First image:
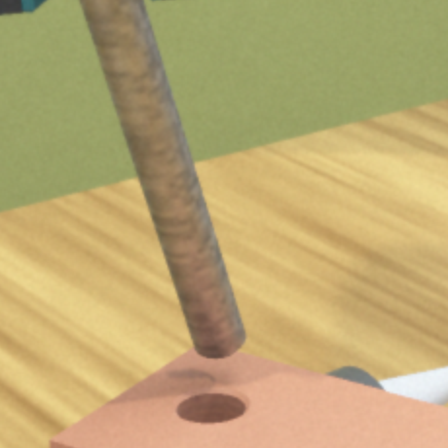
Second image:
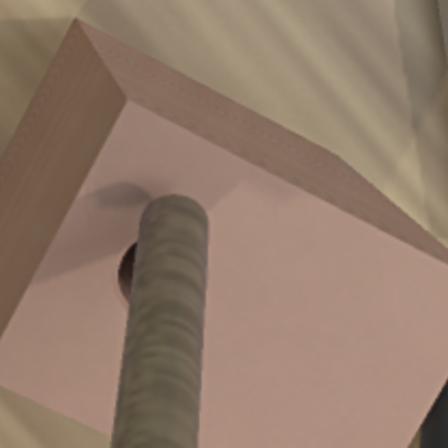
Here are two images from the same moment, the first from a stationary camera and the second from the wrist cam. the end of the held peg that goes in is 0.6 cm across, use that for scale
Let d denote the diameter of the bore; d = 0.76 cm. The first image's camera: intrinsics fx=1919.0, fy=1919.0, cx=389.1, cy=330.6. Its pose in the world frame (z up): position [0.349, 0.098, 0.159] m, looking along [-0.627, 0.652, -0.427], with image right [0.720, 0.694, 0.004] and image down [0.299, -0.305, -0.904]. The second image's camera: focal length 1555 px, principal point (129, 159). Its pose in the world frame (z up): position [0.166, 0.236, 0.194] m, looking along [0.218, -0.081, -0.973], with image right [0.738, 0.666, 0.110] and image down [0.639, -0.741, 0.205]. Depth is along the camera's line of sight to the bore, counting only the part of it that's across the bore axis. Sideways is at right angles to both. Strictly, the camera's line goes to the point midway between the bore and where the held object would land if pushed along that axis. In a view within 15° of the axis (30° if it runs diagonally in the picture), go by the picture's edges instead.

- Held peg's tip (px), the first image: (221, 344)
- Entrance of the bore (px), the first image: (211, 404)
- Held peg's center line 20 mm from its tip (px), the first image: (176, 203)
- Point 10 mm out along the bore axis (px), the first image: (207, 322)
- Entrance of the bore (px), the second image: (160, 276)
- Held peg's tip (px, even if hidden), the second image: (174, 221)
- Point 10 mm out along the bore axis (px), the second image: (176, 310)
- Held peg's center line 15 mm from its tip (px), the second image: (166, 317)
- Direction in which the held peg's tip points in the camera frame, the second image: [0.07, -0.46, 0.89]
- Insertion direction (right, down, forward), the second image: [-0.11, -0.21, 0.97]
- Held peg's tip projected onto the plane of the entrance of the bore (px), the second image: (168, 209)
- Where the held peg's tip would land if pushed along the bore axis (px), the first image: (222, 379)

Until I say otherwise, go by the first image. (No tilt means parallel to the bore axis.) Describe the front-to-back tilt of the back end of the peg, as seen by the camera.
Leaning toward the camera

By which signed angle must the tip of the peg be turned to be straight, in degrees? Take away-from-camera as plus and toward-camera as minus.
-14°

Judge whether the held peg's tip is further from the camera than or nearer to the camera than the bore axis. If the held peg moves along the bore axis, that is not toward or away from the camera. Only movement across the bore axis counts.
Further

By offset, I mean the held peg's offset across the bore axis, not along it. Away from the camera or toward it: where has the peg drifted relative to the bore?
Away from it

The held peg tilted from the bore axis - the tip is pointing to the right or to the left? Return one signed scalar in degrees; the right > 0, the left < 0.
12

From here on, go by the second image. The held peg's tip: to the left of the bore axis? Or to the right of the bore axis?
Right
